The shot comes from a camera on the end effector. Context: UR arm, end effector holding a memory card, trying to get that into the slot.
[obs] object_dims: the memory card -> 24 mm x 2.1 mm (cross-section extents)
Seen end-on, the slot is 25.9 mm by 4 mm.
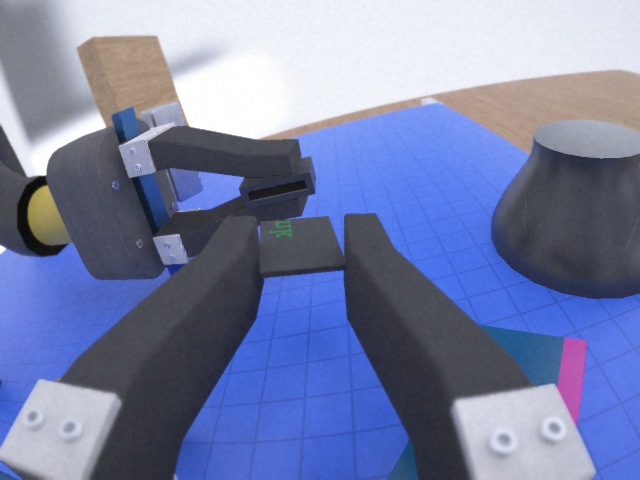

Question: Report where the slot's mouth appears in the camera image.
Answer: (276, 190)

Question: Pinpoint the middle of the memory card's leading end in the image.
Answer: (294, 221)

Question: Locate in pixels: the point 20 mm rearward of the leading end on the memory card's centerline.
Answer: (299, 249)

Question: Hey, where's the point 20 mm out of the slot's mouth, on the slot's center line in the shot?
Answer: (270, 211)

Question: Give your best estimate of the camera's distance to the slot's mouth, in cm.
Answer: 15.8 cm

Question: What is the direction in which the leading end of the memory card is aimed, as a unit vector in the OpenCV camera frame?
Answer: [-0.14, -0.48, 0.87]

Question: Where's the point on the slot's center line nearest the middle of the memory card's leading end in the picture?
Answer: (266, 226)

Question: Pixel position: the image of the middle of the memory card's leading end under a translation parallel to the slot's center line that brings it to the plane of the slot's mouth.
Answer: (299, 186)

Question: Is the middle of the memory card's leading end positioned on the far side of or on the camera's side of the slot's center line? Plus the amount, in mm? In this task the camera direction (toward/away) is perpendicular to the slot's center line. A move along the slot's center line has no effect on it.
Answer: 4 mm to the camera's side

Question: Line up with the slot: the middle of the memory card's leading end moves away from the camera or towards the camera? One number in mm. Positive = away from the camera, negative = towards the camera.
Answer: 4

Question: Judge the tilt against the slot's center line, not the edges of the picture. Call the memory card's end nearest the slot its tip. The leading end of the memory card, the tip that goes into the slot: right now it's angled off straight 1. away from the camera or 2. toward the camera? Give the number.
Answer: 1

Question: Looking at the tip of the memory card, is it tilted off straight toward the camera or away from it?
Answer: Away

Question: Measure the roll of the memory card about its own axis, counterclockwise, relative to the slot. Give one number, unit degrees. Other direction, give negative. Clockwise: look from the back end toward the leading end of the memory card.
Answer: -11

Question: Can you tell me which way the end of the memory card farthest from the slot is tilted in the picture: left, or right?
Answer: Right

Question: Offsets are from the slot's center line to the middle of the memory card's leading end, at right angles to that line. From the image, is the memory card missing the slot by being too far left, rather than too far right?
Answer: No

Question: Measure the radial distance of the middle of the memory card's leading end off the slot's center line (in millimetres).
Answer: 10
